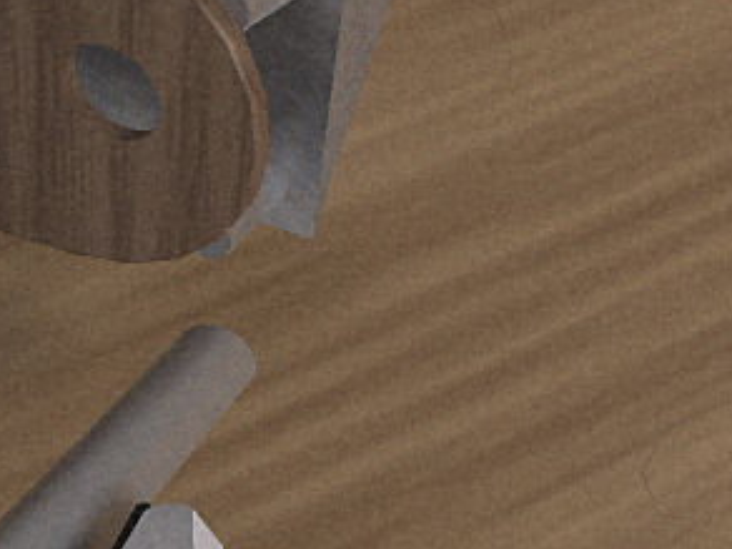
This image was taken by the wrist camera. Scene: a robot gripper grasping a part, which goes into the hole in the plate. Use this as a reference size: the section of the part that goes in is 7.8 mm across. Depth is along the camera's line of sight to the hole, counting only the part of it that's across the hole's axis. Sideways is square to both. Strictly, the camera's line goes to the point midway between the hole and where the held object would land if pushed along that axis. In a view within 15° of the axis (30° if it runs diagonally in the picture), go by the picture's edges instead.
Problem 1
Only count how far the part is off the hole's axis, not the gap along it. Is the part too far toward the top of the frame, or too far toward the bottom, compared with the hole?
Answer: Too far toward the bottom
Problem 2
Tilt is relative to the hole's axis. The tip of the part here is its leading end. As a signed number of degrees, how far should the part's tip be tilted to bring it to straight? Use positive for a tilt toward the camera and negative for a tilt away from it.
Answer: -2°
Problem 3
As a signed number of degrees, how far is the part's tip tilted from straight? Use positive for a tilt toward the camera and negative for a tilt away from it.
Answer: +2°
